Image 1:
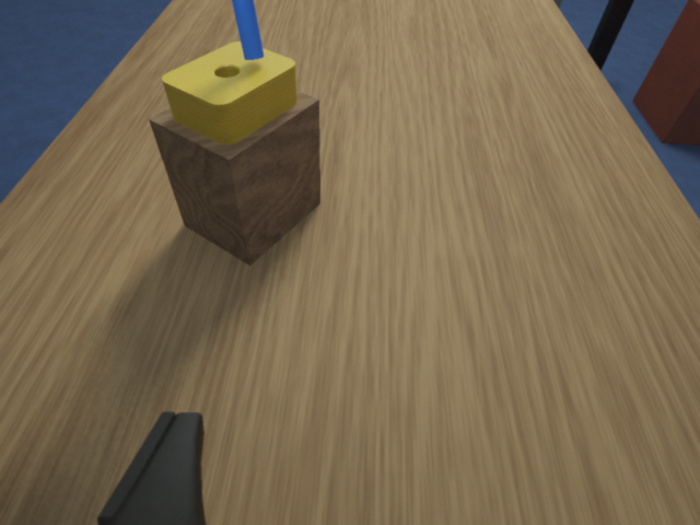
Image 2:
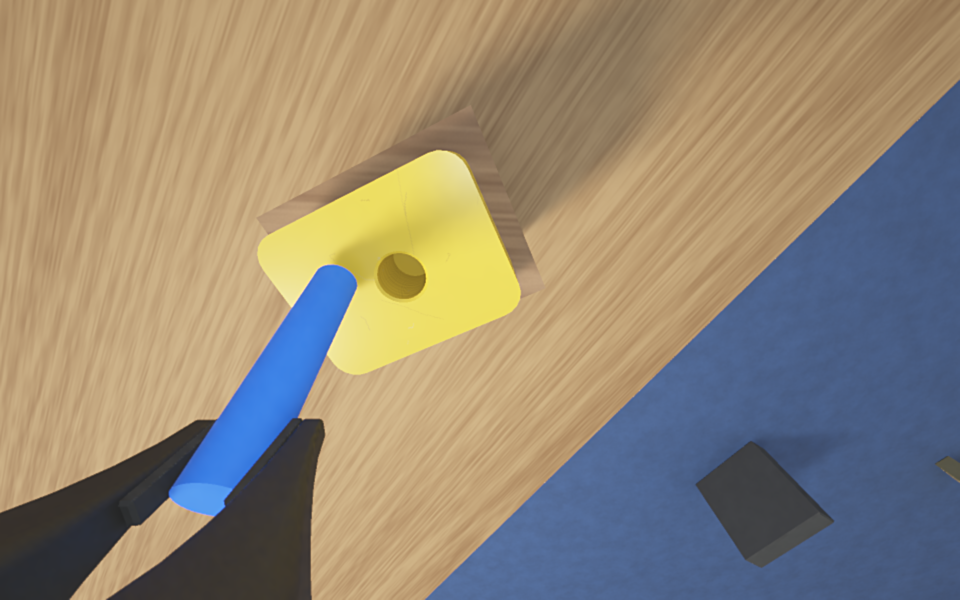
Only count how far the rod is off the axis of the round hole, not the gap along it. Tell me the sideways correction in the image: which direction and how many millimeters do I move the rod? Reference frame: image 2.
Right, 19.4 mm
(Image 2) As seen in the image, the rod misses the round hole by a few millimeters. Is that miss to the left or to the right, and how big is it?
To the left, 19.4 mm
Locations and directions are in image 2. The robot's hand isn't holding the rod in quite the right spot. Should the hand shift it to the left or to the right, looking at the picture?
It should shift it to the right.
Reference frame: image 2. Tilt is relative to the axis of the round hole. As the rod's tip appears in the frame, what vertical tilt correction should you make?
Tip tilted down
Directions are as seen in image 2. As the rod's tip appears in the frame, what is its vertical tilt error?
Tip tilted up
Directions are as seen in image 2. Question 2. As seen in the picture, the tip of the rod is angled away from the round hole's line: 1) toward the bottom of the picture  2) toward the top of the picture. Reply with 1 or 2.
2
